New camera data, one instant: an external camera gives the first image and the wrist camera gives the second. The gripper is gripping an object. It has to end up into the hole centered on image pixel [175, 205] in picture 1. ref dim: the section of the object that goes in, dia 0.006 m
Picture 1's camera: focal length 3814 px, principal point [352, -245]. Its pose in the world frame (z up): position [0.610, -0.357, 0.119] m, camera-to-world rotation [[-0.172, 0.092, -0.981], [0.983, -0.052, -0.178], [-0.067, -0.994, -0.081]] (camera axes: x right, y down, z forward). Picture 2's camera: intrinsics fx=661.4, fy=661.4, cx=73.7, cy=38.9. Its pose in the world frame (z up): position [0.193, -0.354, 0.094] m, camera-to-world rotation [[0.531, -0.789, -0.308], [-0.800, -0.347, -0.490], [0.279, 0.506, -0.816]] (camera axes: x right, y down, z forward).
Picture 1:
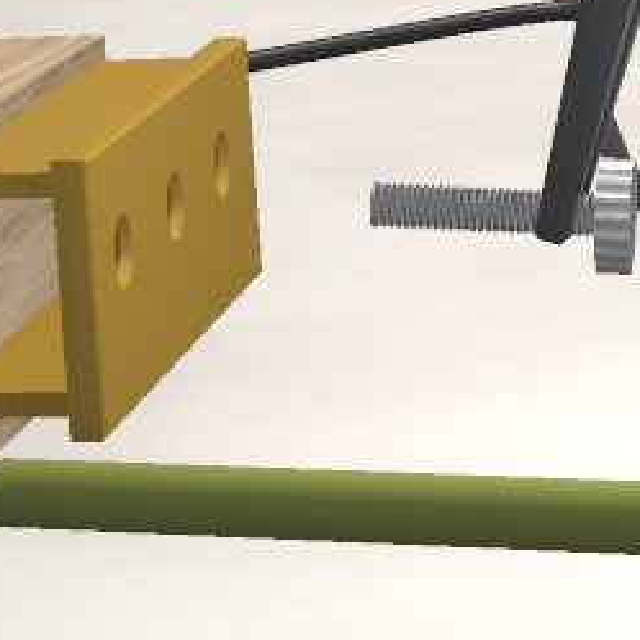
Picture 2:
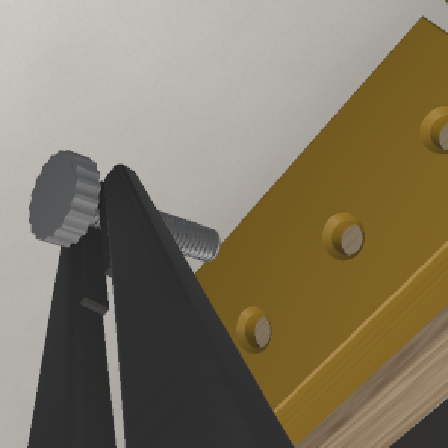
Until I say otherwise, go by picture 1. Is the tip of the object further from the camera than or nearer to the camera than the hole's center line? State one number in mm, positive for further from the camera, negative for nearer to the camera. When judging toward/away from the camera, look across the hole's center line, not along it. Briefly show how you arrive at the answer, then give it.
Picture 1: leading end at [372, 204], hole at [175, 205]
Picture 2: leading end at [209, 245], hole at [342, 236]
Let g be the gap along the axis, d the offset away from picture 1's camera, and s the offset downward in picture 1
s ≈ 0.6 mm
In picture 1 it looks 25.0 mm out along the axis: 0.97 g + 0.24 d = 25.0
In picture 2 it looks 9.4 mm across the axis (down is positive): 0.75 d - 0.66 s = 9.4
Solving: g = 22.5 mm, d = 13.1 mm
So: 13.1
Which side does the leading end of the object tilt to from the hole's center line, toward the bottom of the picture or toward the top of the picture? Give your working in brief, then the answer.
Leading end at [372, 204]
30 mm back along its center line: [609, 216]
If it were straight, that would be at [607, 197]
The difference has a component of 18.5 px toward the bottom of the picture
At about 8.03 px/mm, that's 18.5 / 8.03 = 2.3 mm
Its tail end leans asin(2.3 / 30) = 4° that way, so its leading end points toward the top of the picture
So: Up
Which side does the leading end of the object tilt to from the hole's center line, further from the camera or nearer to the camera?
Nearer
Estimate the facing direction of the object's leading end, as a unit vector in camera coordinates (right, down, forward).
[-0.99, -0.03, 0.15]
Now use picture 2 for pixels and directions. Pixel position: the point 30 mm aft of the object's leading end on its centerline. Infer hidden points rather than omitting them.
[68, 199]
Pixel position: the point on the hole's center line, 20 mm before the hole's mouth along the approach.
[273, 211]
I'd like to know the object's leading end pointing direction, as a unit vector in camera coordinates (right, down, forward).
[0.83, 0.37, 0.41]
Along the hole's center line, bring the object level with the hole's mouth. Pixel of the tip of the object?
[290, 269]
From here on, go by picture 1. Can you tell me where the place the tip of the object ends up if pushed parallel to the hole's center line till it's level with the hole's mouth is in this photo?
[200, 209]
